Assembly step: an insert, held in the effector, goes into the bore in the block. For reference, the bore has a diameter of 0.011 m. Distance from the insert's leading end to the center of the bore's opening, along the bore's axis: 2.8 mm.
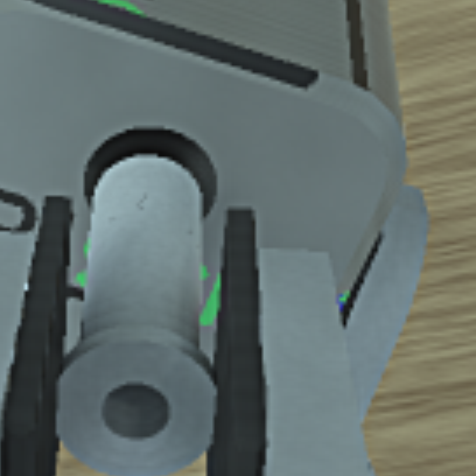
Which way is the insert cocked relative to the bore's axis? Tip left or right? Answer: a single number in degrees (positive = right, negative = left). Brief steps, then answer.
Tip at x=147, y=203
20 mm back along its center line: x=139, y=340
If it were straight, that would be at x=137, y=349
The difference has a component of 1.5 px right
At about 13.77 px/mm, that's 1.5 / 13.77 = 0.1 mm
Its rear end leans asin(0.1 / 20) = 0° that way
Answer: 0
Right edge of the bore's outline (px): x=217, y=189
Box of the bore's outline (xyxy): [83, 127, 217, 241]
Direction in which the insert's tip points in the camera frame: [0.06, -0.54, 0.84]
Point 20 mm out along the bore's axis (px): x=140, y=327
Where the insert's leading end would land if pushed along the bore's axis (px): x=148, y=185
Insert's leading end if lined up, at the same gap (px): x=149, y=203
